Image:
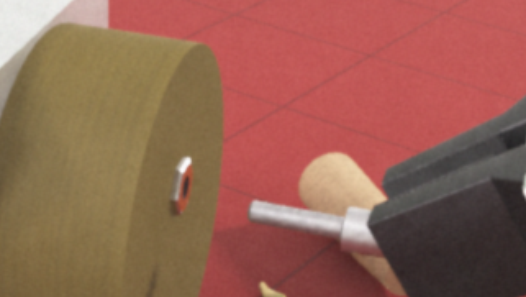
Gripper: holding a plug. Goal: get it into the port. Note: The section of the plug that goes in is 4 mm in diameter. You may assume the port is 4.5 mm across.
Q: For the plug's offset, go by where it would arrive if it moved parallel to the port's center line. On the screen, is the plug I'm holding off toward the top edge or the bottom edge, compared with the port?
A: bottom
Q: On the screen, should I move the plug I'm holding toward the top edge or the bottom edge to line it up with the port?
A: top
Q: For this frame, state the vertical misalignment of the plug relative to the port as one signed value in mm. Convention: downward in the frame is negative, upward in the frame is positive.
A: -2.2 mm
